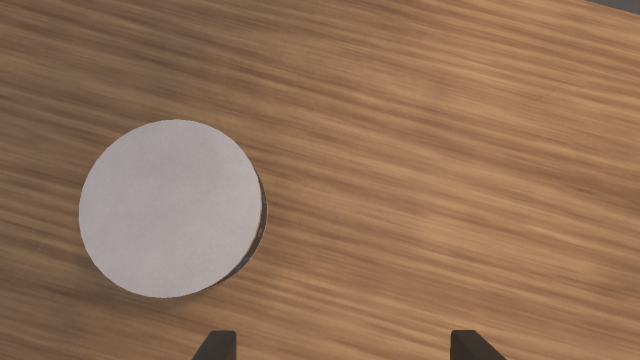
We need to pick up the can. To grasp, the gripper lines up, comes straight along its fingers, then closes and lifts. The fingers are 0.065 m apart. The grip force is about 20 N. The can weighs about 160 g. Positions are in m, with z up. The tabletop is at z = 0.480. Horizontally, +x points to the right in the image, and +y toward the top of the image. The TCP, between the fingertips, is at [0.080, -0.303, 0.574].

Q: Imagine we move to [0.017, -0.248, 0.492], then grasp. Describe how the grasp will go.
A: A finger hits the can on the way in.
